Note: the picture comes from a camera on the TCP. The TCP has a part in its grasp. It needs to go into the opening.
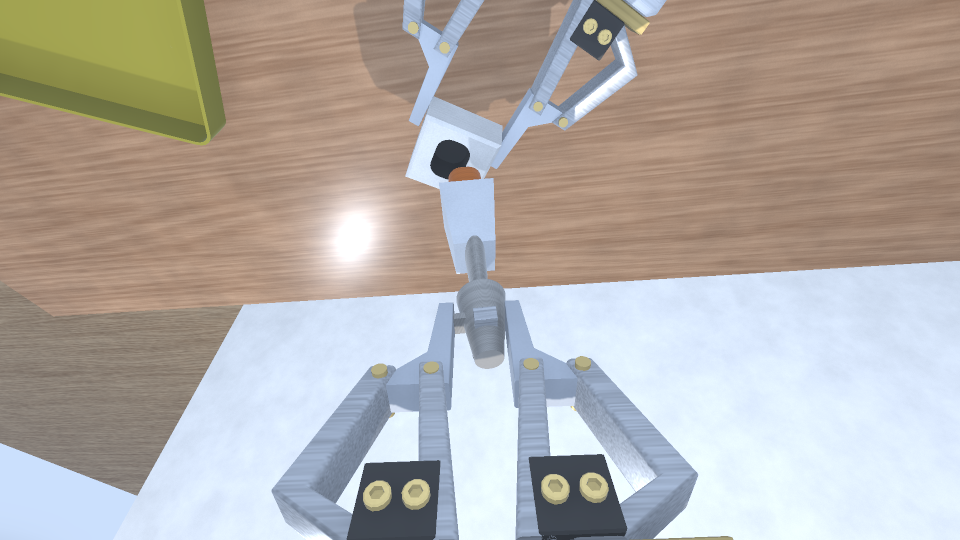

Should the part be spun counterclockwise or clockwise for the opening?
Clockwise
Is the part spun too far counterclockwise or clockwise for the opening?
Counterclockwise
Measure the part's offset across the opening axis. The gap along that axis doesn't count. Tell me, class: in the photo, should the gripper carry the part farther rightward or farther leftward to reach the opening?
It should carry it farther leftward.
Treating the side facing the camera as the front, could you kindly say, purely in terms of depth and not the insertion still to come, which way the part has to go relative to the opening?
Toward the front
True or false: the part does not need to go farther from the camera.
True
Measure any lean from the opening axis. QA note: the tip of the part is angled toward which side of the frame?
Left
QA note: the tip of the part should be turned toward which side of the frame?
Right
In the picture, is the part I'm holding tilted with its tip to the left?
Yes
